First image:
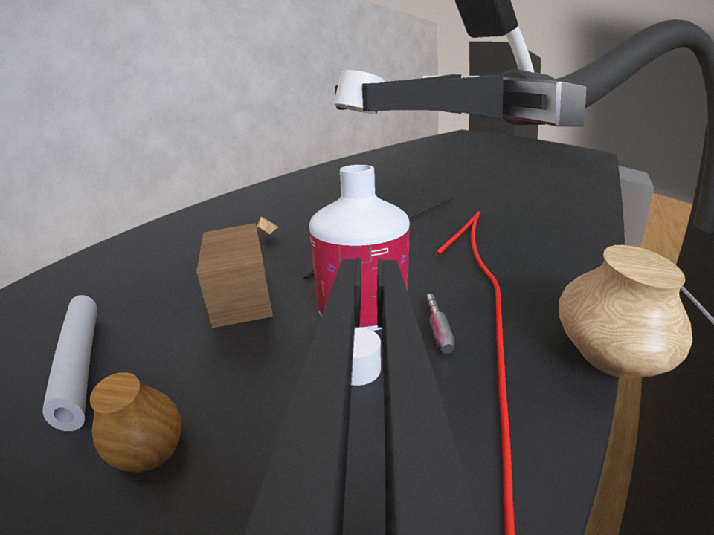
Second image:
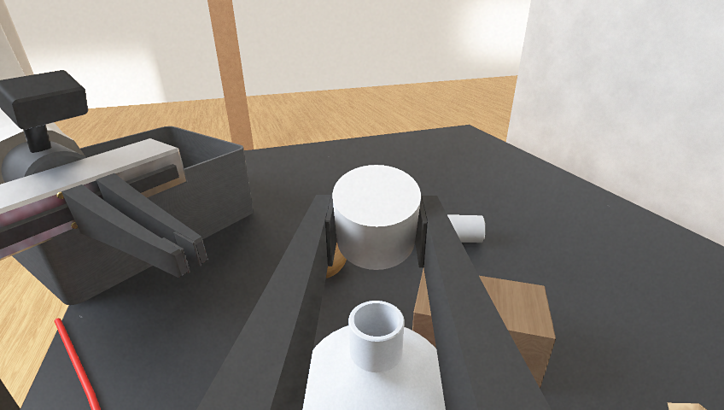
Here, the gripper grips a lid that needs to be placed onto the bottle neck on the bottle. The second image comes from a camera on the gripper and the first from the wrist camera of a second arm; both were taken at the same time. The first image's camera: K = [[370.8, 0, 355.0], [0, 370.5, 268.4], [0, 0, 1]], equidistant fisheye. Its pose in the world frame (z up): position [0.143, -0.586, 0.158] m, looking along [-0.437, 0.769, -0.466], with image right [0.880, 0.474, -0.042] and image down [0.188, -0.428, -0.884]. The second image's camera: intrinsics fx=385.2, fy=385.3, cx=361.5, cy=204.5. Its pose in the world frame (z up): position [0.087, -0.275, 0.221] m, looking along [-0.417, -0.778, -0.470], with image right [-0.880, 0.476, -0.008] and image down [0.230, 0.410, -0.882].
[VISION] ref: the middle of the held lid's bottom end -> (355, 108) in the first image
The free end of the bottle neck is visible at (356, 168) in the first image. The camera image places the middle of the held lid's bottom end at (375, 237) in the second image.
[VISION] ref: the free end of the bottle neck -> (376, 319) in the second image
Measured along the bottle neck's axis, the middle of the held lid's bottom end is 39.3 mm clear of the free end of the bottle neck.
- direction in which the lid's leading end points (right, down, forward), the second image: [0.01, 0.70, 0.72]
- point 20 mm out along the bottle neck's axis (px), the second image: (377, 280)
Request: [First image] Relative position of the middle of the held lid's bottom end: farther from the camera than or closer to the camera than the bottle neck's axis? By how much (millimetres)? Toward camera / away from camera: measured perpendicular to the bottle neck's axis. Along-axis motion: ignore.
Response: closer, 0.4 mm
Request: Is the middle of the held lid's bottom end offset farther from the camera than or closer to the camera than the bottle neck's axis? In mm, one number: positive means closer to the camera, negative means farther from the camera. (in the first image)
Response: 0.4
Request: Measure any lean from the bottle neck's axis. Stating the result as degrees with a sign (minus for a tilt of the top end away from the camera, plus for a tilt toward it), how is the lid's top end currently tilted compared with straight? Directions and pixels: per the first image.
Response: -10°
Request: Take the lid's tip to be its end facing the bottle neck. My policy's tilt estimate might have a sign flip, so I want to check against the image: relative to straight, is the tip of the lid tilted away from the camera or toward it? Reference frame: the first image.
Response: The tip is tilted toward the camera.
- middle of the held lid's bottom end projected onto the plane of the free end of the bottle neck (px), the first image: (357, 168)
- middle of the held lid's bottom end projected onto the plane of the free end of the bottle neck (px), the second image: (374, 319)
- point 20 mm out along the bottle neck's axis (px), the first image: (355, 138)
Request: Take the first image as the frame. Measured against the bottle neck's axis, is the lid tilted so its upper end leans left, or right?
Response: right
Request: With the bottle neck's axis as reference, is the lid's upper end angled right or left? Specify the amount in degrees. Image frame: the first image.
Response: right, 15°
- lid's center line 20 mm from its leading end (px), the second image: (376, 198)
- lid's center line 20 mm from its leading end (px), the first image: (362, 79)
